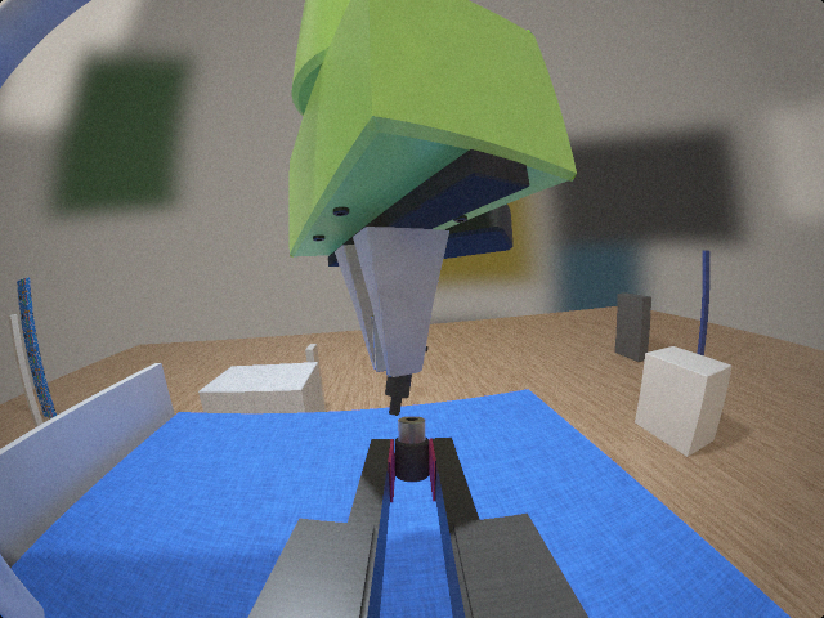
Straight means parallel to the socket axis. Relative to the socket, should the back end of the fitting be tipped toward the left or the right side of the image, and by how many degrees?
Toward the left side, 8.3 degrees
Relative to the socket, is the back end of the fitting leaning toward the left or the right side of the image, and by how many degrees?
Toward the right side, 8.3 degrees
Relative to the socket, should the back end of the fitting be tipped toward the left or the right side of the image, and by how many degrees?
Toward the left side, 8.3 degrees
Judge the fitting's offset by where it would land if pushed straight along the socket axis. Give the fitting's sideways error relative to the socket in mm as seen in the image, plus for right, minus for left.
-7 mm
